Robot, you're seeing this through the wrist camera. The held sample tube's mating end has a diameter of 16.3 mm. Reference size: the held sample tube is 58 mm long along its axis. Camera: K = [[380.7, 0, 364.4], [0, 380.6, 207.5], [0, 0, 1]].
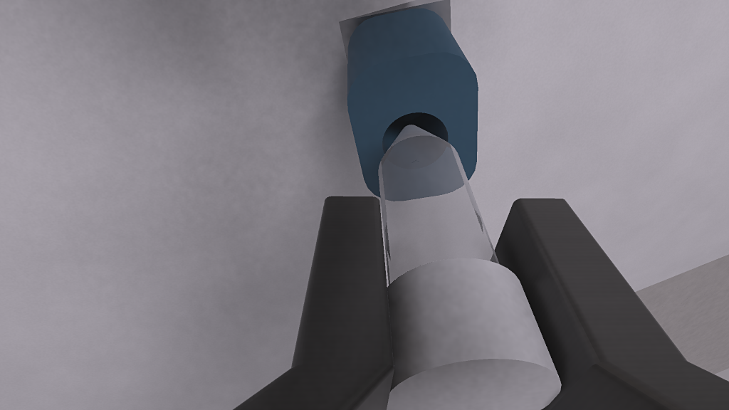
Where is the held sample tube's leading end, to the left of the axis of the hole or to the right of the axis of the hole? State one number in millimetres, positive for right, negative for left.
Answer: -0.5
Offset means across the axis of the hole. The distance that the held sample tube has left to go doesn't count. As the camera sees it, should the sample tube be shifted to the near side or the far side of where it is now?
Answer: the far side
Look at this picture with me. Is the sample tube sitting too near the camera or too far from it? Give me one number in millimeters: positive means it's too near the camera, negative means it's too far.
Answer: +7.8 mm
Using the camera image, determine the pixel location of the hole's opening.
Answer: (415, 142)
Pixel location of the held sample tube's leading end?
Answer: (410, 132)
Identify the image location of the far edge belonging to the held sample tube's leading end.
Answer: (412, 140)
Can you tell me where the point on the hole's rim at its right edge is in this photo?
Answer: (447, 134)
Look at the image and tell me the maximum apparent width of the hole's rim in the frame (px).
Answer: 67
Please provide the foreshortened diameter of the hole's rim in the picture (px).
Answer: 55
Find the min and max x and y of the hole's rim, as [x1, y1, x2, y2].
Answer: [382, 112, 448, 169]
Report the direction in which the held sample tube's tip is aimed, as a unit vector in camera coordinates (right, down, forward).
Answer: [-0.03, -0.67, 0.74]
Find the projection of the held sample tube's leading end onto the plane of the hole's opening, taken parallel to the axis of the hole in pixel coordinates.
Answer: (406, 116)
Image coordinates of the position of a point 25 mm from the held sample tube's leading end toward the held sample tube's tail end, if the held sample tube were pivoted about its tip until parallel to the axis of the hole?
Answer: (427, 205)
